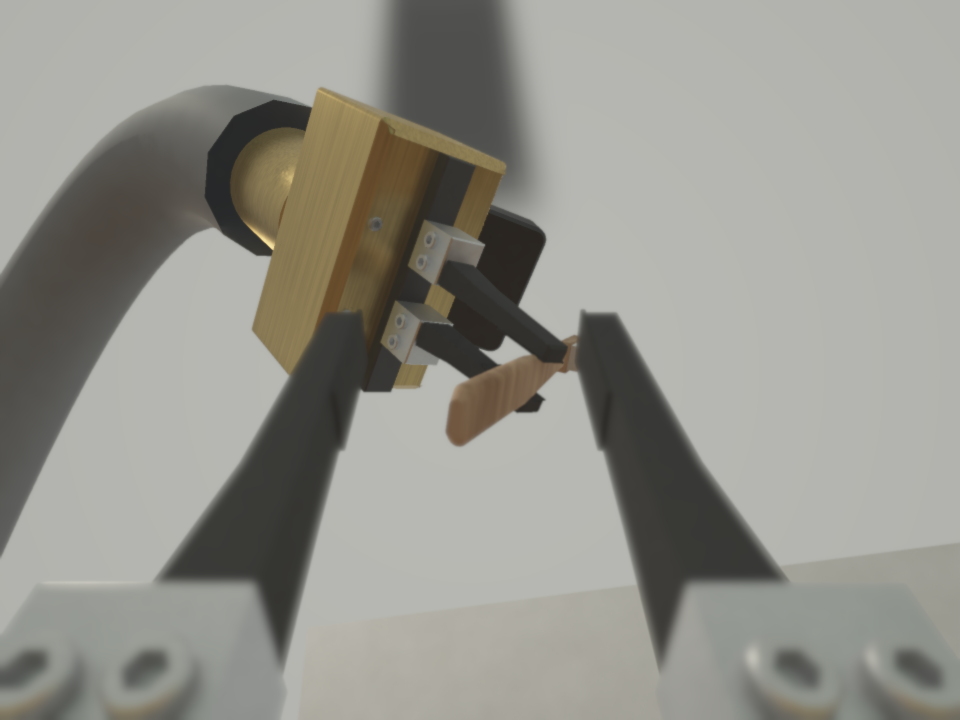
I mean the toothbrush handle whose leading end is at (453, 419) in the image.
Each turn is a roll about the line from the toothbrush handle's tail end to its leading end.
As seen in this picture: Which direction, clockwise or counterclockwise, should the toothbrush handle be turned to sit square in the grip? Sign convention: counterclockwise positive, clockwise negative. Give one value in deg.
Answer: -16

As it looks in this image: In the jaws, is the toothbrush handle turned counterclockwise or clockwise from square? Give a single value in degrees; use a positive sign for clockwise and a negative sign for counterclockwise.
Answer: -16

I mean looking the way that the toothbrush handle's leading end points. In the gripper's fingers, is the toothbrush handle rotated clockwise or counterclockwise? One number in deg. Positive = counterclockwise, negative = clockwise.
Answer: -16

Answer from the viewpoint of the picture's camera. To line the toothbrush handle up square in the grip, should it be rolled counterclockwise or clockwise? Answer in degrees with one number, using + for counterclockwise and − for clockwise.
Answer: -16
